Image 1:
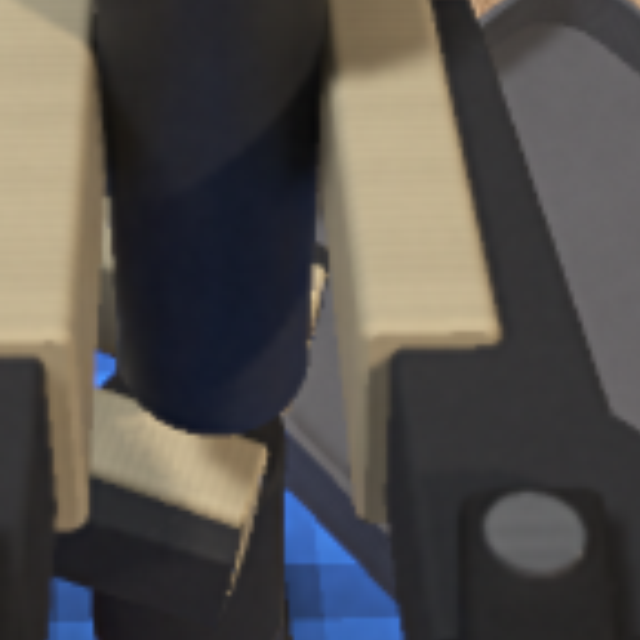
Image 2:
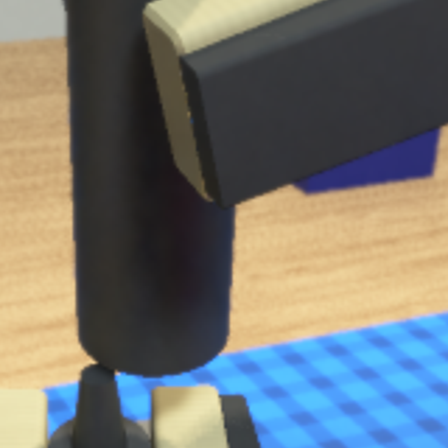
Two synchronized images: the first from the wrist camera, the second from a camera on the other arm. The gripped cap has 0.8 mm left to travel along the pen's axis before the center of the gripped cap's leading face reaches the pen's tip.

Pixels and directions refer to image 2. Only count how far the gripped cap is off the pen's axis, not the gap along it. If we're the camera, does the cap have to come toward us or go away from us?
toward us
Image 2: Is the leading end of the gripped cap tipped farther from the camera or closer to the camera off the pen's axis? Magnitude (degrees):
0°
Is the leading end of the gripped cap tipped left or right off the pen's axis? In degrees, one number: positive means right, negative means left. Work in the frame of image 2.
0
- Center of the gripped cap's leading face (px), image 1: [214, 353]
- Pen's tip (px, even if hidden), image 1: [171, 286]
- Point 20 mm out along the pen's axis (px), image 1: [164, 133]
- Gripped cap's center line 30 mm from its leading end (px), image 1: [210, 111]
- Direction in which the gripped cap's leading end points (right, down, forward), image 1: [0.02, 0.74, 0.67]
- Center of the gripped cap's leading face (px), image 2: [152, 332]
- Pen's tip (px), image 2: [97, 374]
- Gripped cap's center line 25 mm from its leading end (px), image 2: [155, 108]
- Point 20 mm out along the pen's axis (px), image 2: [94, 198]
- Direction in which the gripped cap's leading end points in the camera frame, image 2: [0.03, 0.81, 0.59]
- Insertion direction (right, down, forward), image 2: [0.03, 0.80, 0.60]
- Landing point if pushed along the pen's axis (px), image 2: [152, 339]
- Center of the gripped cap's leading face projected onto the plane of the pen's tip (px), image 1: [214, 359]
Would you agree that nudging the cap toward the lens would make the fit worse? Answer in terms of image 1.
Yes
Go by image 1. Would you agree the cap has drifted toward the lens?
Yes
